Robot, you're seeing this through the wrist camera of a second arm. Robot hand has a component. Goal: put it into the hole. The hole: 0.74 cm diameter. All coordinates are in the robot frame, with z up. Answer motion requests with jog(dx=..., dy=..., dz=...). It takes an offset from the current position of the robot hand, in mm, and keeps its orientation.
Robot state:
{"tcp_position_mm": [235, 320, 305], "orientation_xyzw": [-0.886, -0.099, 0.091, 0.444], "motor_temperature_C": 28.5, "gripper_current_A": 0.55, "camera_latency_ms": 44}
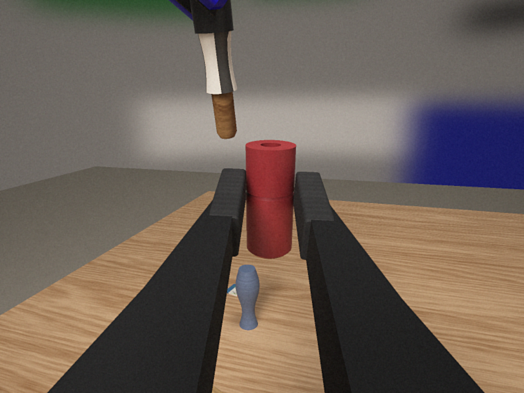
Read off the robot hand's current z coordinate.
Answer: 305
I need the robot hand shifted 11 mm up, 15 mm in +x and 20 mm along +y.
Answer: jog(dx=15, dy=20, dz=11)
